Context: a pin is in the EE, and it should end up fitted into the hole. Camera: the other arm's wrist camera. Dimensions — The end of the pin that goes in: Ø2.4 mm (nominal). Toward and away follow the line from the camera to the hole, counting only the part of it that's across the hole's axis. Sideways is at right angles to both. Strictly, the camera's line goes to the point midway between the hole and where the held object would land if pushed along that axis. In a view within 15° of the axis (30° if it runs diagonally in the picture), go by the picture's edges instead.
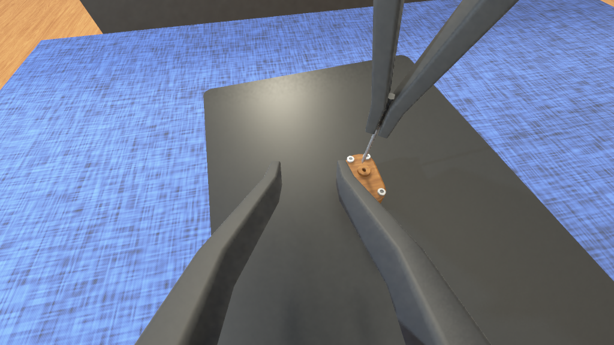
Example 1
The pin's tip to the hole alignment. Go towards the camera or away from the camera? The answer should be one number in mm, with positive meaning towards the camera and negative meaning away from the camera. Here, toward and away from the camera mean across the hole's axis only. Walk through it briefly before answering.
Lower end at (362, 163), hole at (364, 169)
Gap along the axis ≈ 1.4 mm
Pushed straight in, it lands at (361, 164)
Its miss has a component of 4.3 px away from the camera
Scale that way ≈ 1.04 px/mm
Offset = 4.3 / 1.04 = 4.1 mm
Answer: 4.1
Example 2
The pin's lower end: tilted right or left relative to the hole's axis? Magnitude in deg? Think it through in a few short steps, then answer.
Lower end at (362, 163)
50 mm back along its center line: (382, 116)
If it were straight, that would be at (376, 115)
The difference has a component of 5.9 px right
At about 1.7 px/mm, that's 5.9 / 1.7 = 3.5 mm
Its upper end leans asin(3.5 / 50) = 4° that way, so its lower end points left
Answer: left, 4 degrees
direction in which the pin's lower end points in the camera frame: [-0.05, 0.54, 0.84]
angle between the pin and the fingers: 0 degrees
